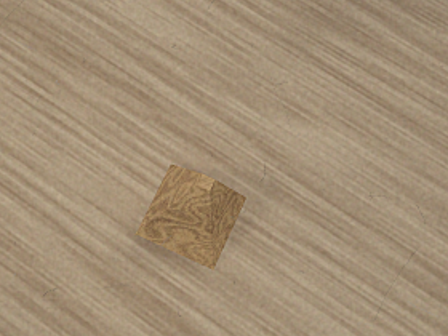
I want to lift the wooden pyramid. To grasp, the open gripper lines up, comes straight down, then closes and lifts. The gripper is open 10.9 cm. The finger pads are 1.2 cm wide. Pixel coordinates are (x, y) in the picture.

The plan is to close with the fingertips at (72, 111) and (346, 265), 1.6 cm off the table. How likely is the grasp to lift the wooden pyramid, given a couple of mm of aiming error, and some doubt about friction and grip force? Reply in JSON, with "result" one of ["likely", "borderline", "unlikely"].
{"result": "likely"}
